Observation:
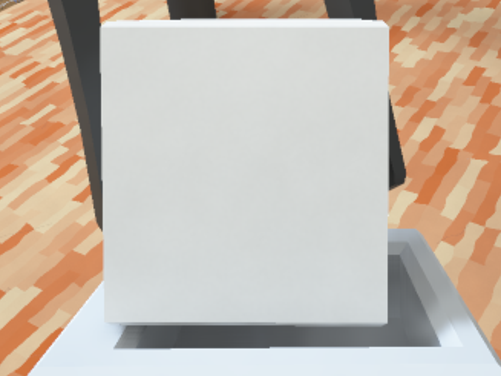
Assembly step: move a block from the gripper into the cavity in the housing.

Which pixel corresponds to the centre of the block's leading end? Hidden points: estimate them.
[253, 274]
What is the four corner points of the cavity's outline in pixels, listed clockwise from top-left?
[183, 247], [399, 244], [445, 340], [130, 342]
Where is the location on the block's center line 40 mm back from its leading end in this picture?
[253, 44]
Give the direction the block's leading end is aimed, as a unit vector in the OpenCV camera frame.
[0.00, 1.00, 0.05]
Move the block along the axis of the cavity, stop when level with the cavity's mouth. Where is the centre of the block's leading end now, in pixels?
[254, 281]
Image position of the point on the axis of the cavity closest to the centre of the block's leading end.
[289, 277]
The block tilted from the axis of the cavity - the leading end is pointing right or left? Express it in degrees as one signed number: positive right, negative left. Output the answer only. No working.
-1
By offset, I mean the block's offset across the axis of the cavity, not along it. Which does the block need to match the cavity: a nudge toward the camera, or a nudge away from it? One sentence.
It needs a nudge toward the camera.
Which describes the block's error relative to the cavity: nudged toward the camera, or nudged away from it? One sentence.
It's nudged away from the camera.
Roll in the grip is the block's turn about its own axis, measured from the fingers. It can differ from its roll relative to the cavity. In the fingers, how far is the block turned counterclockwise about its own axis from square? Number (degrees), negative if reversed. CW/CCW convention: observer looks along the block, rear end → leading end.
-28
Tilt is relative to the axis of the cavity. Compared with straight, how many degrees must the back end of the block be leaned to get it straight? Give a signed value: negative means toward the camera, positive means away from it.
+2°
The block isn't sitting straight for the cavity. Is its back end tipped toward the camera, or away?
Toward
